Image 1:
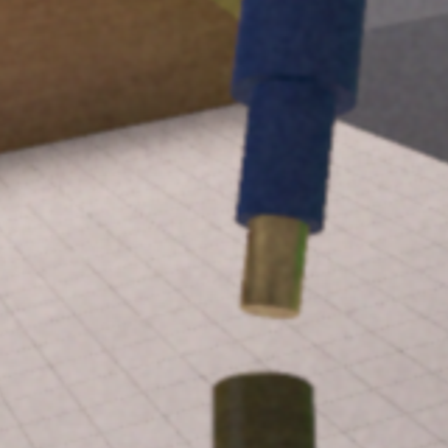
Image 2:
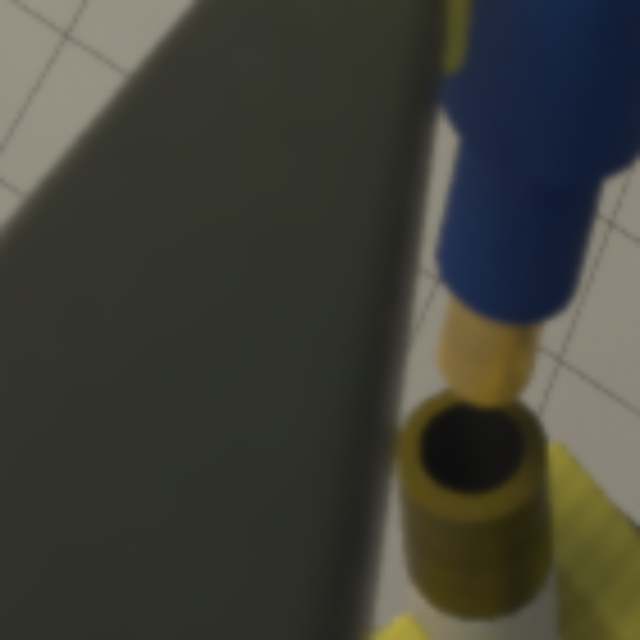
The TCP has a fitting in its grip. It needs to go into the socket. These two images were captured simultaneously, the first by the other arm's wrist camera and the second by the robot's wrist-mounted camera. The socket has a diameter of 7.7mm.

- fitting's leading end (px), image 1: (269, 312)
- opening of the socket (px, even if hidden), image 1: (262, 386)
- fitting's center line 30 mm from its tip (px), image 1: (297, 54)
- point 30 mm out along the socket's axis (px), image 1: (258, 137)
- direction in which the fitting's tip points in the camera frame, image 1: [-0.13, 0.96, -0.24]
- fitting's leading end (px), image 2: (483, 365)
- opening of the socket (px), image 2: (471, 447)
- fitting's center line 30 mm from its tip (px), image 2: (559, 39)
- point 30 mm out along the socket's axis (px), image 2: (448, 127)
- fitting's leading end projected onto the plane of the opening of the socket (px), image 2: (489, 446)
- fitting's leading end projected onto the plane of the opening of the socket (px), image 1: (270, 383)
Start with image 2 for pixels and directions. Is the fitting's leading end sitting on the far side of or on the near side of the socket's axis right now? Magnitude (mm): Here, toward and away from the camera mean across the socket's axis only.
0 mm
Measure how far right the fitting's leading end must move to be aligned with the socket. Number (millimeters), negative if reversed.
-1
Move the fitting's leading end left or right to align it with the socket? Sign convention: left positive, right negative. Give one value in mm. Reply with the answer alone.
1
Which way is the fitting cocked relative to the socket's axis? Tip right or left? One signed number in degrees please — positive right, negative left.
-12
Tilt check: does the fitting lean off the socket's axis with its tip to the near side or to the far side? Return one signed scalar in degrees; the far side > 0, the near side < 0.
1
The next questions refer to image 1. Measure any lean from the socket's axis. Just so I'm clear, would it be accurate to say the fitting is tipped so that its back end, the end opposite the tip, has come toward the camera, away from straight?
Yes
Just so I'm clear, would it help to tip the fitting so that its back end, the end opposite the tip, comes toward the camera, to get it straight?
No
